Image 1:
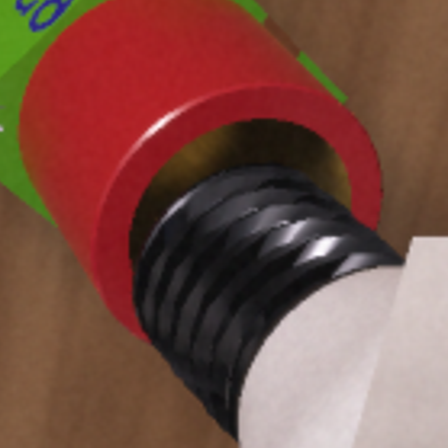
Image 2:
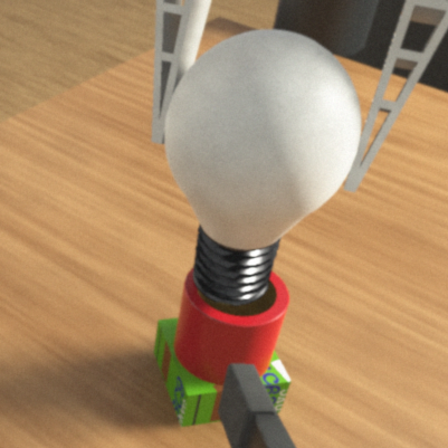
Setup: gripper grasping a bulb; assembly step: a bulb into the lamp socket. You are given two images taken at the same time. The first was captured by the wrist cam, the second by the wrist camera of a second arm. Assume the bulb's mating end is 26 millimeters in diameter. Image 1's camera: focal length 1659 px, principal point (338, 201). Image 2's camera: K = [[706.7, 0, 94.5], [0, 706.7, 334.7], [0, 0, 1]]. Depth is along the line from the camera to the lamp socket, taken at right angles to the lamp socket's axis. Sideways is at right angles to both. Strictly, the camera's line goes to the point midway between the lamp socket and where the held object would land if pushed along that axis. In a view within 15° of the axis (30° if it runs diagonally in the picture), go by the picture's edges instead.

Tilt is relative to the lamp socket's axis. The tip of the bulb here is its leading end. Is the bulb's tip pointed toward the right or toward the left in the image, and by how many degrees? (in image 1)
Toward the left, 5.5°
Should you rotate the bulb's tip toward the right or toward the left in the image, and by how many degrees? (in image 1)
Toward the right, 5.5°
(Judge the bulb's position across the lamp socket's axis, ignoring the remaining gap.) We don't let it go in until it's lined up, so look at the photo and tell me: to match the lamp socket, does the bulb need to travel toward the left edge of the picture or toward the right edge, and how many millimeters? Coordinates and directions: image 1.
Toward the right edge, 3.4 mm
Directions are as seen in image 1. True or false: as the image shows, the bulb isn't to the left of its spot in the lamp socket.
False
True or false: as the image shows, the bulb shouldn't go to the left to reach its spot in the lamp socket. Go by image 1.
True
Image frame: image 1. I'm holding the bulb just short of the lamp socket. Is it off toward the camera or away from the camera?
It's off away from the camera.
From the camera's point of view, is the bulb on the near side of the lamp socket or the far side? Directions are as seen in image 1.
The far side.
